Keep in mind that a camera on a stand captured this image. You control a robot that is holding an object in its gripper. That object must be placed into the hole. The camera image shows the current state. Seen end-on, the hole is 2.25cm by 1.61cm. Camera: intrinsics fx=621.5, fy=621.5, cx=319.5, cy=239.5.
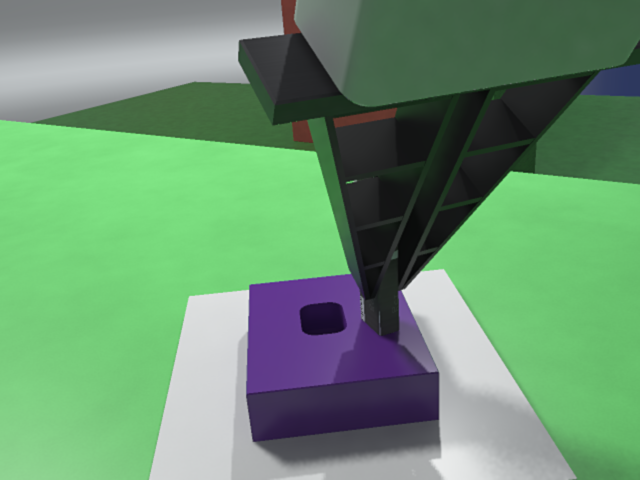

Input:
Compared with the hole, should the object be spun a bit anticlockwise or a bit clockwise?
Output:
clockwise
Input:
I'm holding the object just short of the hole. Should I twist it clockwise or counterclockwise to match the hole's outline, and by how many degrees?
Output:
Clockwise, 19 degrees.
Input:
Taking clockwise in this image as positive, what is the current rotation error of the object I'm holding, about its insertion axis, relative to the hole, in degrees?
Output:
-19°
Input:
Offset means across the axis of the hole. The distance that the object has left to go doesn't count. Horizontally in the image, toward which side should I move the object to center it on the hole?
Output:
The left.
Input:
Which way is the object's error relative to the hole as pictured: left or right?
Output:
Right
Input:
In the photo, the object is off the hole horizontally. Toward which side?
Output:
The right side
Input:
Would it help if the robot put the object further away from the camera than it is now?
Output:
Yes
